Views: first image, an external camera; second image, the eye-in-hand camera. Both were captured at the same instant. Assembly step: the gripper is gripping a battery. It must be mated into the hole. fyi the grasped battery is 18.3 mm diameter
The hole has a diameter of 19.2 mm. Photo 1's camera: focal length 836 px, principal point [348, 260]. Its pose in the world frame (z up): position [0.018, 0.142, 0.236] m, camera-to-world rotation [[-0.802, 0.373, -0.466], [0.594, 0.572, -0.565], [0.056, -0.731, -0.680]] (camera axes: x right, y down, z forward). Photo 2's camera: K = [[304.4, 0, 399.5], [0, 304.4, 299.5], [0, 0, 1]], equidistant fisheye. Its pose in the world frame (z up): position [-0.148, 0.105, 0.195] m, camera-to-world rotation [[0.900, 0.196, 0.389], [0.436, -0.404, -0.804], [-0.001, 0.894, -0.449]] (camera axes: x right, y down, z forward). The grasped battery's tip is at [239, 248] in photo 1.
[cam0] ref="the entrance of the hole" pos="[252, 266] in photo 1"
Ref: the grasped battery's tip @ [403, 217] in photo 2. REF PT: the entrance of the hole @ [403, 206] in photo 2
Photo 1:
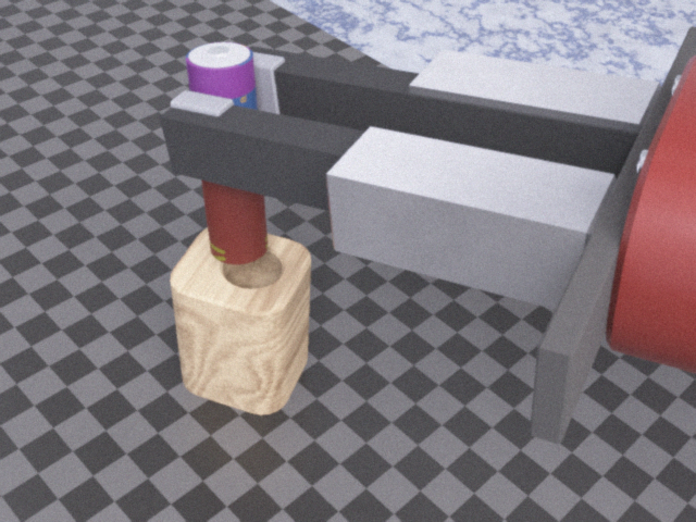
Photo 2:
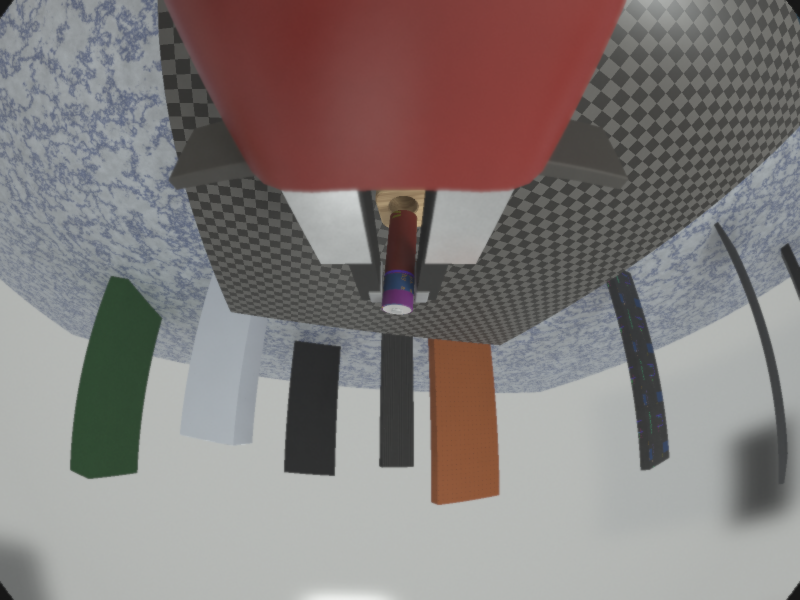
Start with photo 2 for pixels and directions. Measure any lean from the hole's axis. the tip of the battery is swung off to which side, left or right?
right

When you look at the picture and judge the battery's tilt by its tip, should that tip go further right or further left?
The tip should go further left.

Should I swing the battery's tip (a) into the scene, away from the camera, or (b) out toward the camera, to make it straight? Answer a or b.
a

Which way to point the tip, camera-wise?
Away from the camera.

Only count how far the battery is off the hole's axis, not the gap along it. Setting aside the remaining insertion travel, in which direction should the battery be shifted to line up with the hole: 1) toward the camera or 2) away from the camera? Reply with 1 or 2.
1
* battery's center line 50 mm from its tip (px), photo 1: [224, 104]
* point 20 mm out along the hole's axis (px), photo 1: [250, 218]
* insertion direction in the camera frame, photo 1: [-0.06, 0.73, 0.68]
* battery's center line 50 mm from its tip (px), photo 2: [398, 285]
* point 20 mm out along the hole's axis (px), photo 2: [403, 229]
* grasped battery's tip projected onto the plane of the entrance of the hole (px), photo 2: [403, 211]
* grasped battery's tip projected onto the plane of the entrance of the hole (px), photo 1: [240, 261]

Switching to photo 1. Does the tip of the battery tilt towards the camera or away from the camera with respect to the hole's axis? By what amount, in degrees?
towards, 6°

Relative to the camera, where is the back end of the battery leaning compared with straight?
Away from the camera
